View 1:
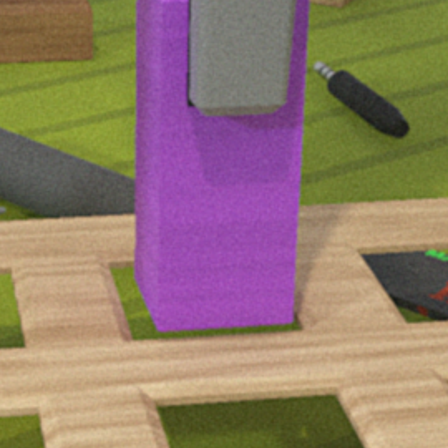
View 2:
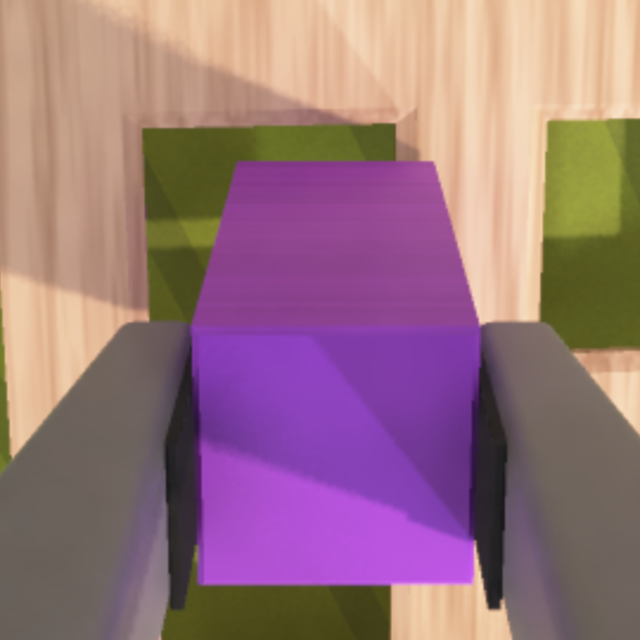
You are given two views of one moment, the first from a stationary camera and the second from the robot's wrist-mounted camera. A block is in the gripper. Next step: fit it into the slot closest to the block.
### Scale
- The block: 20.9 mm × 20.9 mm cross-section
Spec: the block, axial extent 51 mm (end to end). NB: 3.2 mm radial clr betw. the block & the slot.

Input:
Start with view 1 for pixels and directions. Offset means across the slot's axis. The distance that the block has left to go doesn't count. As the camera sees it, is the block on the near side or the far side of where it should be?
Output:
the near side

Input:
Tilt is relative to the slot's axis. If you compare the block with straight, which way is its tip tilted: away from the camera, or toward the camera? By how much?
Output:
Toward the camera, 5 degrees

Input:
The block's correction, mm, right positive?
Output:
-1.4 mm
